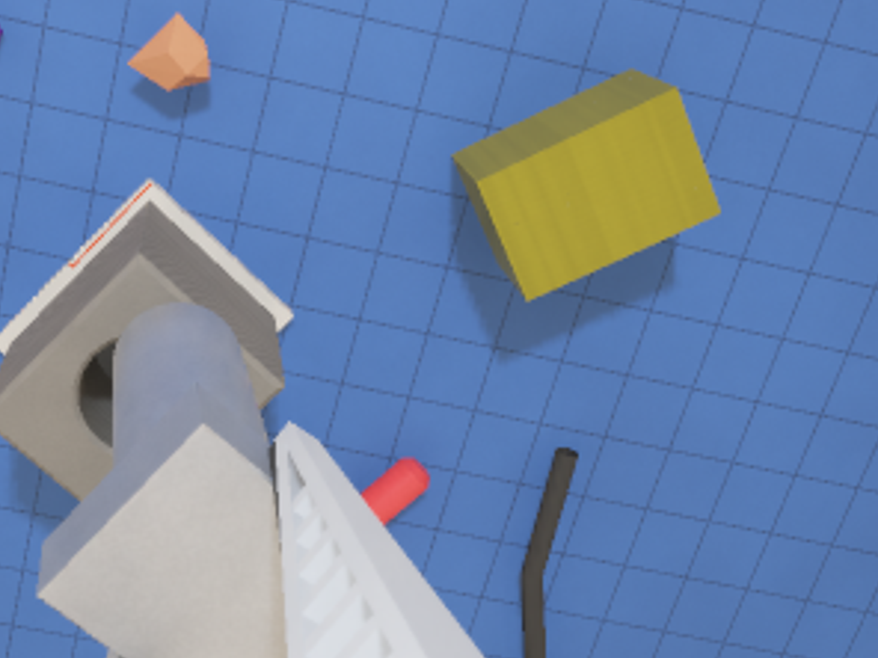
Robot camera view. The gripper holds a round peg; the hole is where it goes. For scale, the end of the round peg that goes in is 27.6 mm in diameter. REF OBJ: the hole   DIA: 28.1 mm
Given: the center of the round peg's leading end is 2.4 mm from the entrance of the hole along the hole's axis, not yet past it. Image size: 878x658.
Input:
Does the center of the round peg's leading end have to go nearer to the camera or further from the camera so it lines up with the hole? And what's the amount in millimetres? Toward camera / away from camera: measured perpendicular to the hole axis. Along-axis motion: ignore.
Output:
9.8 mm further
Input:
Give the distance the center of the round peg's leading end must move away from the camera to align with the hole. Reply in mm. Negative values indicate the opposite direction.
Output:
9.8
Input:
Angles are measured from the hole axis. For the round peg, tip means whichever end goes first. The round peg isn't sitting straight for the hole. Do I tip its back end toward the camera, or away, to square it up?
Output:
Away
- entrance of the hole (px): (142, 399)
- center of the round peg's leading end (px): (177, 364)
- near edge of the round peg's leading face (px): (184, 302)
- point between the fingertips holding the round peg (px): (210, 545)
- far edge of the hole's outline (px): (136, 457)
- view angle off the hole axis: 23°
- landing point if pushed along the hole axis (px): (177, 360)
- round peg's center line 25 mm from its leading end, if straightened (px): (174, 410)
